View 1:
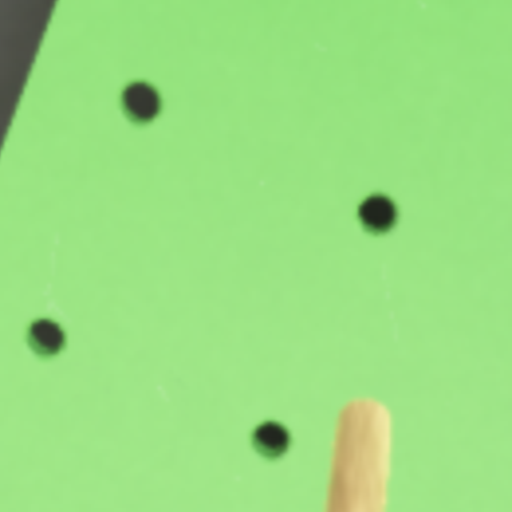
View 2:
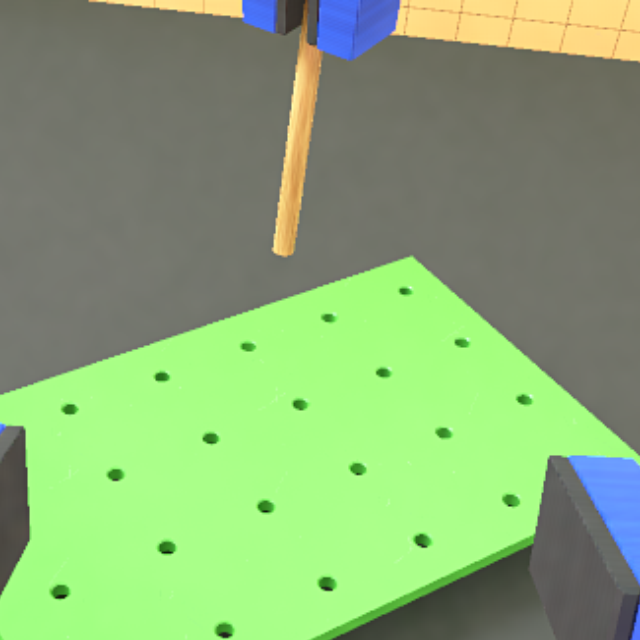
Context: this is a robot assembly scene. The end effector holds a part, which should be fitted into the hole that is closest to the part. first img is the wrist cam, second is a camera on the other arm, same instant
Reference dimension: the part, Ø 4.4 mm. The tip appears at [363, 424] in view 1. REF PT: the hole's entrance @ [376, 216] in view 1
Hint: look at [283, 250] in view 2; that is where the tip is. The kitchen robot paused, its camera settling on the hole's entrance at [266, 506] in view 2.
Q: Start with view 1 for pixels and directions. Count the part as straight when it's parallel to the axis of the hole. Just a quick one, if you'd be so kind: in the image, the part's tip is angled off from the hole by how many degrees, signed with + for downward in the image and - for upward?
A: -4°

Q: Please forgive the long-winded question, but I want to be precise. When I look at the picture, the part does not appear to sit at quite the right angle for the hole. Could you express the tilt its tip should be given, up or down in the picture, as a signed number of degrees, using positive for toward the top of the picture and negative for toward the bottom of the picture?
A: -4°

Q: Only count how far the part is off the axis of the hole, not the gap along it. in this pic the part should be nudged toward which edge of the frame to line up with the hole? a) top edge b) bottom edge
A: b

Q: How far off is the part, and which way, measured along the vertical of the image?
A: 1.1 mm toward the top

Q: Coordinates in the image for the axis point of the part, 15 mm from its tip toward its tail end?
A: [355, 499]

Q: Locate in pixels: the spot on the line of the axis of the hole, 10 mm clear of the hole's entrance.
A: [375, 235]

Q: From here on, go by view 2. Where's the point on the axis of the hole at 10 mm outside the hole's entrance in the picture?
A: [268, 480]

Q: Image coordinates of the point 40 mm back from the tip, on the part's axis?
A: [308, 63]

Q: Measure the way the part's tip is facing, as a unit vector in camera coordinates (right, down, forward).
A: [-0.08, 0.69, 0.72]

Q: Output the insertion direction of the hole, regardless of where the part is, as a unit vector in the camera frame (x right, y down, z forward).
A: [-0.03, 0.66, 0.75]

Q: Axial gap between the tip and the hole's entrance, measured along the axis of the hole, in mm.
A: 82.1 mm

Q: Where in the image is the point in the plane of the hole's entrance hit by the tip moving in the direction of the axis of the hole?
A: [263, 508]

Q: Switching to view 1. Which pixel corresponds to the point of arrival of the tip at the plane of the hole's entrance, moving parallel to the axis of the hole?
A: [377, 206]

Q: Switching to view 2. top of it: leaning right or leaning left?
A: right

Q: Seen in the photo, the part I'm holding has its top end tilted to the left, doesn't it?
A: No

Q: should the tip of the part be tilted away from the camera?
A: yes

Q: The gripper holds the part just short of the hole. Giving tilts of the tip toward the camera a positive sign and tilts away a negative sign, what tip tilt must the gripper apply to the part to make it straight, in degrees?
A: -3°
